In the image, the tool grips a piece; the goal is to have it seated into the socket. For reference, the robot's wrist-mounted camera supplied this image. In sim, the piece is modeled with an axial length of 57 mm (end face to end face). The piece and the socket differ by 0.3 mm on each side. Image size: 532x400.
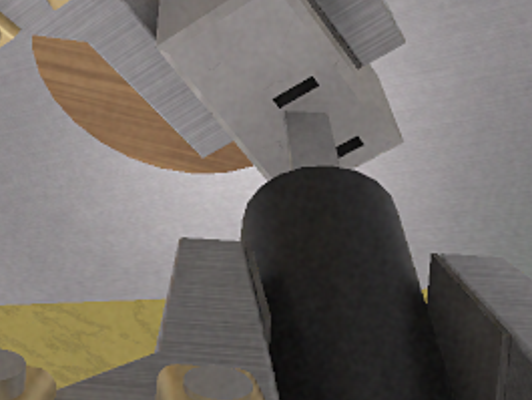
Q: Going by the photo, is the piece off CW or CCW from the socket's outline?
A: It's off 39° CW.
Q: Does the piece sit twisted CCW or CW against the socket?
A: It sits twisted 39° CW.
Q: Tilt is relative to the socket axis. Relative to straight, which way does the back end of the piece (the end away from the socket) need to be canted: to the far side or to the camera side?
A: Camera side
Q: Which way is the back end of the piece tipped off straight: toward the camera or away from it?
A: The back end is tipped away from the camera.
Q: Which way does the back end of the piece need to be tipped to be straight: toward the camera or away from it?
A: The back end needs to be tipped toward the camera.
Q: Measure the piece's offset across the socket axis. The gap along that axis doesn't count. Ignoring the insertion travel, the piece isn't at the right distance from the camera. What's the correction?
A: Bring it closer to the camera.
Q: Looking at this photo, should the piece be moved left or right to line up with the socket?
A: It should be moved right.
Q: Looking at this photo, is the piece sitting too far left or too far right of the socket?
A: It's sitting too far left.
